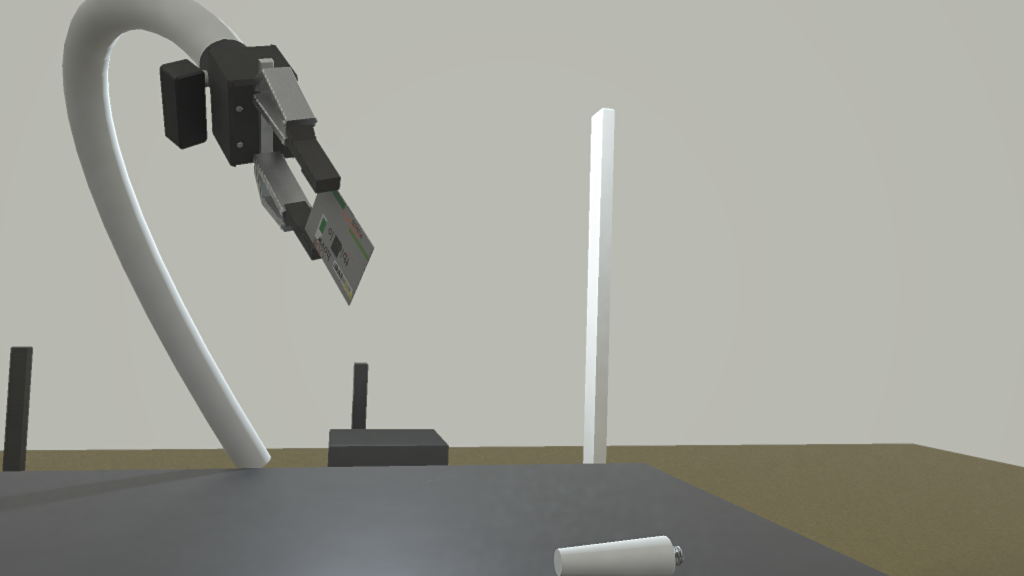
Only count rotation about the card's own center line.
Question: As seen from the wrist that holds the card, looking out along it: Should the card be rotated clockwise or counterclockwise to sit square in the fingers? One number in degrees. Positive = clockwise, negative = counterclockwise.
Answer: 14
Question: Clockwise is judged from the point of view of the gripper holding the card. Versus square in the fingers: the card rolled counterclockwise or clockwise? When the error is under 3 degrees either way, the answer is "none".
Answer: Counterclockwise
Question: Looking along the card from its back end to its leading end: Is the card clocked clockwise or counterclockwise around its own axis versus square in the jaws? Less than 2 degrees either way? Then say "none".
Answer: Counterclockwise
